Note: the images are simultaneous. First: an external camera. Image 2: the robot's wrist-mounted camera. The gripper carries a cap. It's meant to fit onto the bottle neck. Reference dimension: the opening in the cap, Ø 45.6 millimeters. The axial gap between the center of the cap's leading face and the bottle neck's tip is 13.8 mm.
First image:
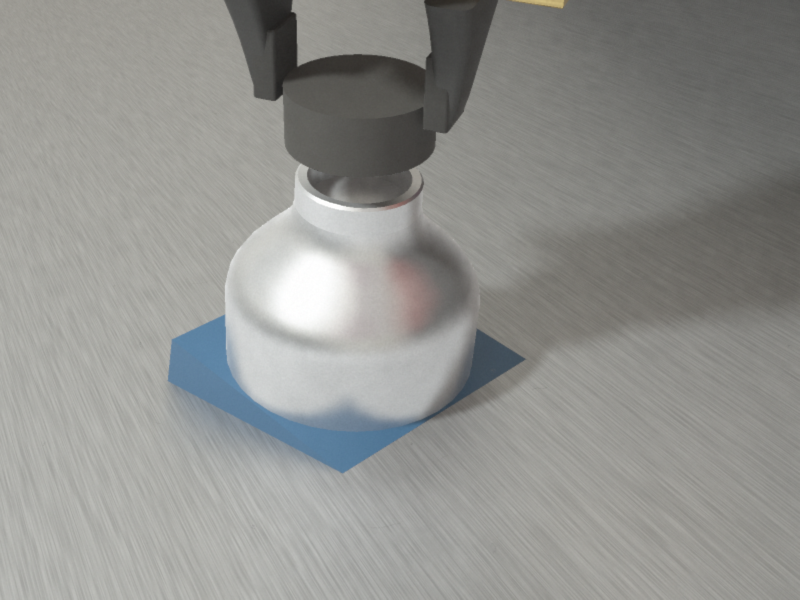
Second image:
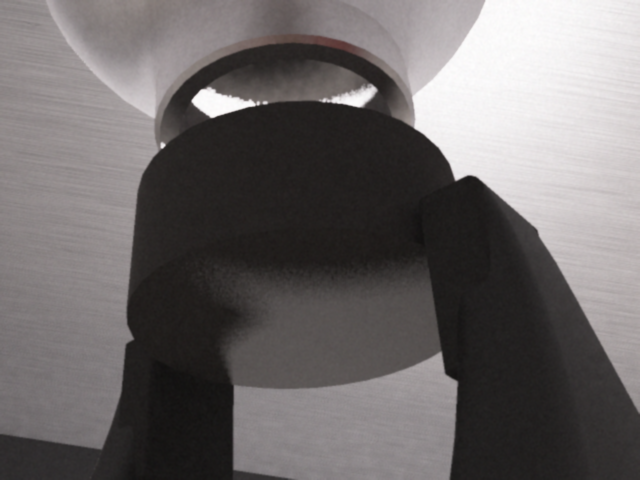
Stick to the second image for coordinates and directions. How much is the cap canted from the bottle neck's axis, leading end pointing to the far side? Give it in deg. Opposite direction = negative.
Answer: -1

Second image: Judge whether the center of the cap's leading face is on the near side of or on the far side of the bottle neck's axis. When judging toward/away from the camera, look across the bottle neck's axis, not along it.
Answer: Far side

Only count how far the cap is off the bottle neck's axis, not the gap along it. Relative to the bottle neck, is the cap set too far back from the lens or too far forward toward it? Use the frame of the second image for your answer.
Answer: Too far back from the lens, 1.1 mm.

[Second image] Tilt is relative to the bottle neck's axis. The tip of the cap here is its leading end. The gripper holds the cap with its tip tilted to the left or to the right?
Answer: The tip is tilted to the right.

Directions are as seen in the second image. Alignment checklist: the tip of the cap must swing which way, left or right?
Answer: left
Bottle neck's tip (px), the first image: (359, 176)
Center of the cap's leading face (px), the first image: (360, 141)
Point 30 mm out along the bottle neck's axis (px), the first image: (364, 96)
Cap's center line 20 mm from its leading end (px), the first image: (360, 86)
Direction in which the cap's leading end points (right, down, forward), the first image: [-0.03, 0.83, 0.56]
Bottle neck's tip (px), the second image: (287, 139)
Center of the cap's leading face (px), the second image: (298, 208)
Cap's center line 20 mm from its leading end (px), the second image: (303, 320)
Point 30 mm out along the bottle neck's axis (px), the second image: (300, 292)
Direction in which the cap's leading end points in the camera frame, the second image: [-0.05, -0.84, 0.54]
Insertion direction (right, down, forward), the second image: [-0.09, -0.82, 0.56]
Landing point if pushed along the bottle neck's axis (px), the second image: (292, 143)
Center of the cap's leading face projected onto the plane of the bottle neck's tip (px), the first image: (358, 177)
